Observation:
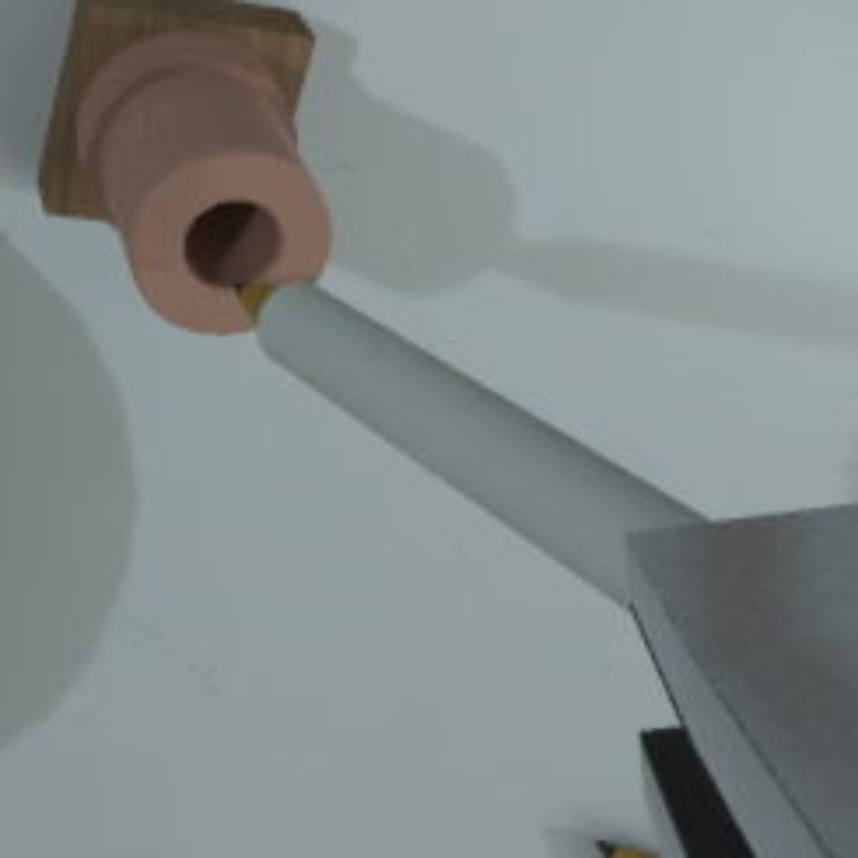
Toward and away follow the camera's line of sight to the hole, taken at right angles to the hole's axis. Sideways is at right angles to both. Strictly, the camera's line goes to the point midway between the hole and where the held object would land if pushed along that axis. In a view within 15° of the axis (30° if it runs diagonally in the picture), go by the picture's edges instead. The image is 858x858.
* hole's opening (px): (232, 246)
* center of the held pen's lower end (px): (237, 285)
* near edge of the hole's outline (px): (215, 207)
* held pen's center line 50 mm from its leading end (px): (456, 427)
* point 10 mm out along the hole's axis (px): (249, 285)
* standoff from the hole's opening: 4.4 mm
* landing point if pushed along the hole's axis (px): (229, 268)
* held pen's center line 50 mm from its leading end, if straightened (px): (344, 534)
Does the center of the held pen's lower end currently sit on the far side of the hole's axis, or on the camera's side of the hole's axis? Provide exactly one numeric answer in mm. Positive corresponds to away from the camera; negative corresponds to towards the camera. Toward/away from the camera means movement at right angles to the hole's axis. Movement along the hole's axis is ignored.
+2.8
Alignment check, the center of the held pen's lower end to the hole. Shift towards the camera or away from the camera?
towards
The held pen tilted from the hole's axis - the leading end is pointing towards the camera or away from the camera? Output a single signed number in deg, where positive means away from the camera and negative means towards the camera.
+5.5
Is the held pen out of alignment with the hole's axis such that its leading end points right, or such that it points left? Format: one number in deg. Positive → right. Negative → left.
-16.9
